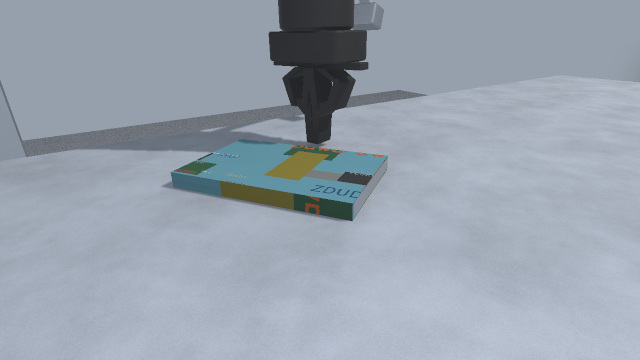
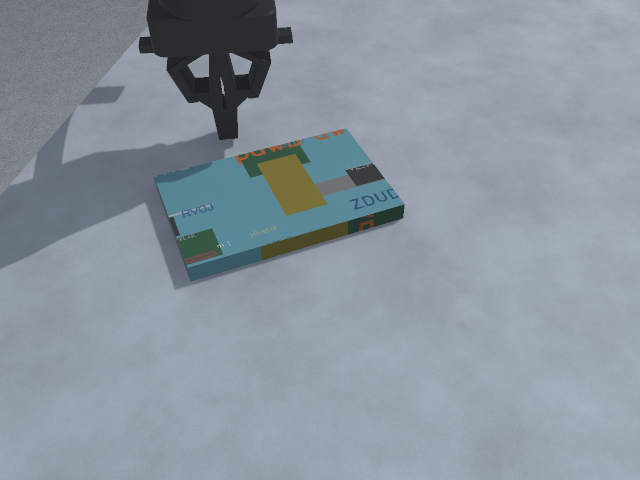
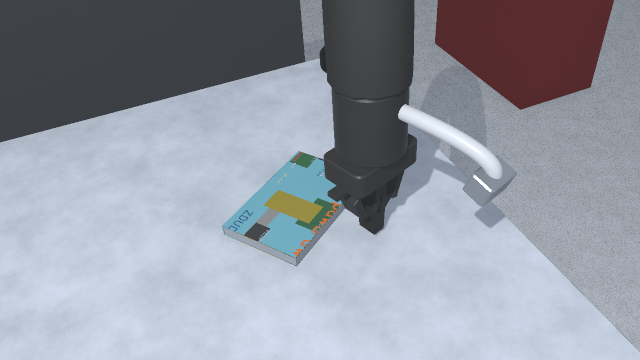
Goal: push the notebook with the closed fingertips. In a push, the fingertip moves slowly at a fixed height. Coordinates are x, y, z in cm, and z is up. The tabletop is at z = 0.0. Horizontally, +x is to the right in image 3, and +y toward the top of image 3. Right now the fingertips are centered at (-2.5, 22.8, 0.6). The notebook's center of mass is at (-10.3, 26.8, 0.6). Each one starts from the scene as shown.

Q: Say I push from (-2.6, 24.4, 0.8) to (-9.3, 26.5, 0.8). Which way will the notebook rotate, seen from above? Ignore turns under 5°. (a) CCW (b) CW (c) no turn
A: c

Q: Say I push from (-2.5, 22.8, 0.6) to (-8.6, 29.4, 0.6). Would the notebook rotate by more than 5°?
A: Yes

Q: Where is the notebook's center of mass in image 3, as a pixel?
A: (297, 203)

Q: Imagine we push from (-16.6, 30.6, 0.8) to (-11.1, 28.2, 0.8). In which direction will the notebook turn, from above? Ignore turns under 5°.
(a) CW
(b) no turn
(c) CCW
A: a

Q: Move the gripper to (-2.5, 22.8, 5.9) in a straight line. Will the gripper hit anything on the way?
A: No.

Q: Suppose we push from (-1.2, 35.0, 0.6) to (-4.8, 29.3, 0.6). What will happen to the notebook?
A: It slides, and turns clockwise by about 10° (seen from above).

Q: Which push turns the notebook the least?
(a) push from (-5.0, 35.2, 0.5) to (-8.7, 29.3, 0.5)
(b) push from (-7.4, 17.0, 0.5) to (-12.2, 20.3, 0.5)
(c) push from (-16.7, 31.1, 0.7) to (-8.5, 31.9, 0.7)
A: (a)

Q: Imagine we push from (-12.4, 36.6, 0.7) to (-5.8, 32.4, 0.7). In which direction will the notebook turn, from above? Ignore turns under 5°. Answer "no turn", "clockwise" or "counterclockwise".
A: clockwise

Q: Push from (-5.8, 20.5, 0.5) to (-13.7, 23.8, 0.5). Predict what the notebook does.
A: It slides, and turns clockwise by about 40° (seen from above).

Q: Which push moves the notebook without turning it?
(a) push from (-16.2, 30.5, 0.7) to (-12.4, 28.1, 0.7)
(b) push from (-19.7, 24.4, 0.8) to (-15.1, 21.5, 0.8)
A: (a)
